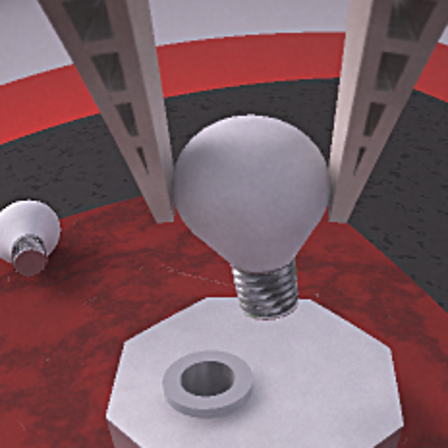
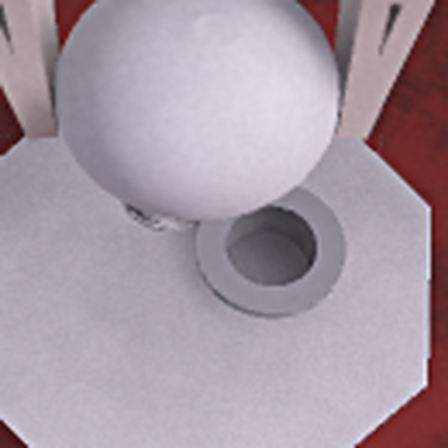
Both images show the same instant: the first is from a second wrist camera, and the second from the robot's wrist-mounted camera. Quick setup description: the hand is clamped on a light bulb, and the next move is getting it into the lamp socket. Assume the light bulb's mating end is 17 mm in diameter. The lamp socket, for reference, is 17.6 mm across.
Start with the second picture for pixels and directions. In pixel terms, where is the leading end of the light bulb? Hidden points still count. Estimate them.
(168, 188)

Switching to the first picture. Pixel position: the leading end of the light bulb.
(269, 304)

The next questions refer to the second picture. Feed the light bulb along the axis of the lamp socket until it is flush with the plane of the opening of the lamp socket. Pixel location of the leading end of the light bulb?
(172, 240)

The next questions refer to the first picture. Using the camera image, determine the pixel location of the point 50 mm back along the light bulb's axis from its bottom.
(244, 145)

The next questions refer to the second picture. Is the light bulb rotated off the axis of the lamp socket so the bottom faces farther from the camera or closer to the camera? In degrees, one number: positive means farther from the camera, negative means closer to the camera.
-0.8

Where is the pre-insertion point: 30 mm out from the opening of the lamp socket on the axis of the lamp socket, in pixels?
(283, 194)

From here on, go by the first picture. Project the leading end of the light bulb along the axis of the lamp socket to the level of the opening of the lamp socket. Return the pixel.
(267, 379)

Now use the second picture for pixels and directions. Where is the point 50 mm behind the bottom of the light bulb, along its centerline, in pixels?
(208, 55)

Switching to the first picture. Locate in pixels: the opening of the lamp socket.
(207, 378)

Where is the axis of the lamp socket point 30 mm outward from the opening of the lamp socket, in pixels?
(201, 303)

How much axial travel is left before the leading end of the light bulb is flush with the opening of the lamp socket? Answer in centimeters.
3.01 cm

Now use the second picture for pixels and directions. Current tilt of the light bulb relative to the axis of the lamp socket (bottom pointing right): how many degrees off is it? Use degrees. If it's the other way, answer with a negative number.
-7.1

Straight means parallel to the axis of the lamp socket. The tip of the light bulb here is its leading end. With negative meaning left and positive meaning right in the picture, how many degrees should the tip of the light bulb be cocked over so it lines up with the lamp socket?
7.1°

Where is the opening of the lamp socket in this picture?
(271, 245)

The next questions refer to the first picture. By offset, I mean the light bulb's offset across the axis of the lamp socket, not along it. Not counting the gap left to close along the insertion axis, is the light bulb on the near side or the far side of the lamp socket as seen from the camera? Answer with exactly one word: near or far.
near

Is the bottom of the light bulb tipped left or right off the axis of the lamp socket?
Right

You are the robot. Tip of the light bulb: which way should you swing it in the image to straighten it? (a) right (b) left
b
